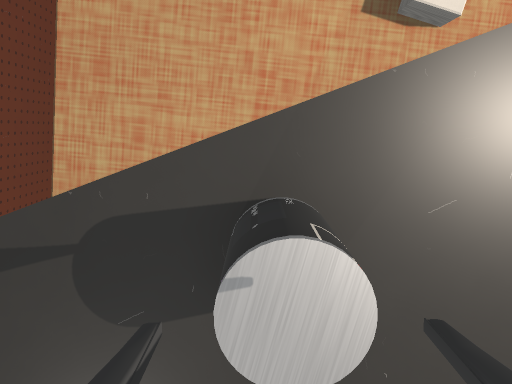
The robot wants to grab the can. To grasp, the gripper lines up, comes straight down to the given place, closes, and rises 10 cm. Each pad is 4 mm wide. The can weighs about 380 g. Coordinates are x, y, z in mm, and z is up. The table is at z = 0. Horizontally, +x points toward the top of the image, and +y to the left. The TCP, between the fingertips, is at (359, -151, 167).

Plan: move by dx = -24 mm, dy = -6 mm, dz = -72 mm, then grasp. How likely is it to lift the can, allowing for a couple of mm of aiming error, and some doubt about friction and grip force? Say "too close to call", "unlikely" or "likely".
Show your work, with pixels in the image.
Open fingertips: (210, 304) and (374, 302)
Their height above the table: 95 mm
Way in: clear.
The fingers overlap it by 15 mm from their tips.
Width at the pads: 73 mm
Once gripped, the pads press on it head-on.
Weight: about 380 g
Center of mass: (286, 275), 1 mm horizontally from the middle of where it's gripped
The pads can hold that.
Answer: likely

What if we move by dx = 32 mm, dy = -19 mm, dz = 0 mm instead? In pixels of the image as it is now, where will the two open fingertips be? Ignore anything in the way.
(222, 224) and (495, 220)

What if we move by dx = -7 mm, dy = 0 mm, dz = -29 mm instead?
(180, 307) and (391, 304)
